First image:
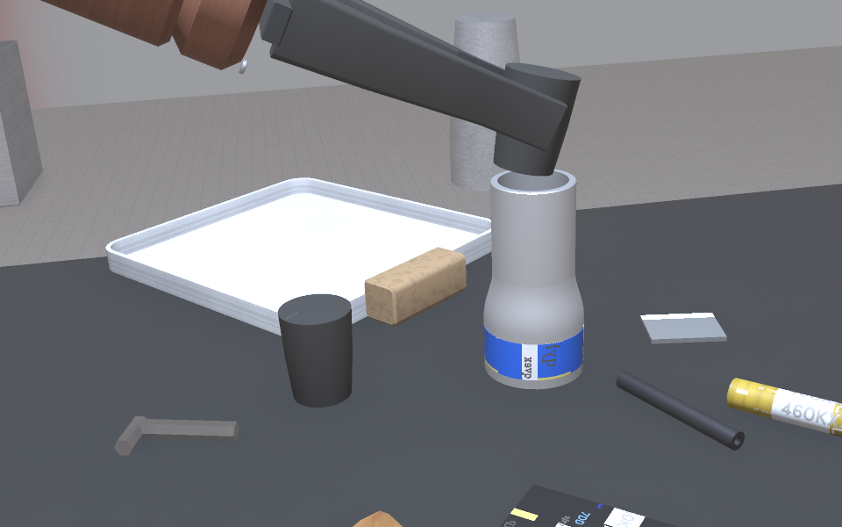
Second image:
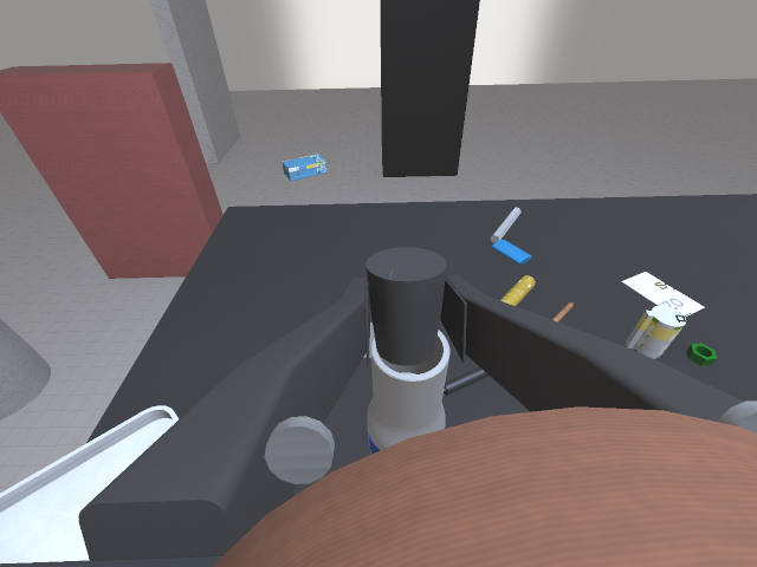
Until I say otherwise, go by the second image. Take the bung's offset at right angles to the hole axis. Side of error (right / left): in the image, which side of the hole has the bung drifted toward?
Left
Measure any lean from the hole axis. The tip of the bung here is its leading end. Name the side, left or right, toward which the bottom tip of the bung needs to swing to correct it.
left
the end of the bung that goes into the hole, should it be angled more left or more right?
left
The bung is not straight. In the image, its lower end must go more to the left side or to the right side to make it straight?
left
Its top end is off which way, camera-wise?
Away from the camera.
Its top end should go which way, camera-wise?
Toward the camera.
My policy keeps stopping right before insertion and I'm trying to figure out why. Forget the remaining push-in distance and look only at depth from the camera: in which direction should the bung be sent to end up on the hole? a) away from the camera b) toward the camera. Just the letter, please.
a
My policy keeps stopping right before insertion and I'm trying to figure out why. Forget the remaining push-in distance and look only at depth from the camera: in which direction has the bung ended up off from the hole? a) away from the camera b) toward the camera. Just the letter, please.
b
